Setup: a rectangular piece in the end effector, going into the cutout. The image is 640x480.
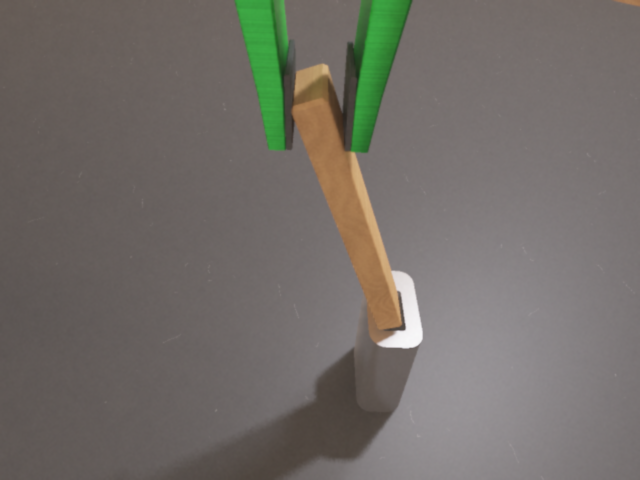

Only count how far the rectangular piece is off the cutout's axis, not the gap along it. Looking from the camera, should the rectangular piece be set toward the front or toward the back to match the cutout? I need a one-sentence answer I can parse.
It should be set toward the back.

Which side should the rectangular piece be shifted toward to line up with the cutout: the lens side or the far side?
the far side

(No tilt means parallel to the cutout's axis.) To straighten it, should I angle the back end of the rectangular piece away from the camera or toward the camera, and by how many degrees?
Away from the camera, 7 degrees

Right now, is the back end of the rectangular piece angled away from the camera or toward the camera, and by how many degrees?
Toward the camera, 7 degrees

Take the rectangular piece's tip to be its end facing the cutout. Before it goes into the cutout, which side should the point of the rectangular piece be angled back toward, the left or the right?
It should be angled back toward the left.

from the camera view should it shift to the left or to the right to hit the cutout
to the right

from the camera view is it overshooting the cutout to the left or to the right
to the left

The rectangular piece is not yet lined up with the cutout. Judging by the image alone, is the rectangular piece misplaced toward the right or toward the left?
Toward the left
